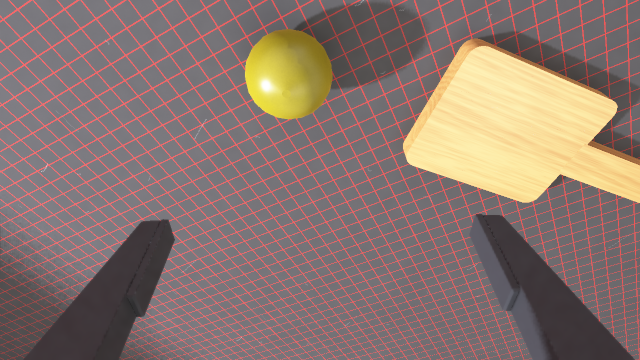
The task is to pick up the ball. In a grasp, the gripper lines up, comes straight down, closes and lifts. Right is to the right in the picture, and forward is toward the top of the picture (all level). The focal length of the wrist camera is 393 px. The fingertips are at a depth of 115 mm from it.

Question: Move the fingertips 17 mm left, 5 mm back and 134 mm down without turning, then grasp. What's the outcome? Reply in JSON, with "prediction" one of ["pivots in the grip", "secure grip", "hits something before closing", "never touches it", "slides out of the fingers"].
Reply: {"prediction": "secure grip"}

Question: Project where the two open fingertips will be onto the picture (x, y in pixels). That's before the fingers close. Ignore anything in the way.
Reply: [212, 72] and [365, 70]

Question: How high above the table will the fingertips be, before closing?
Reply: 20 mm

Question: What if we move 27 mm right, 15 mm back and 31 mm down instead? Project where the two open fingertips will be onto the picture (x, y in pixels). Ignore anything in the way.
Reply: [275, 200] and [506, 196]

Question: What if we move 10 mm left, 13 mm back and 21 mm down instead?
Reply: [170, 214] and [417, 209]
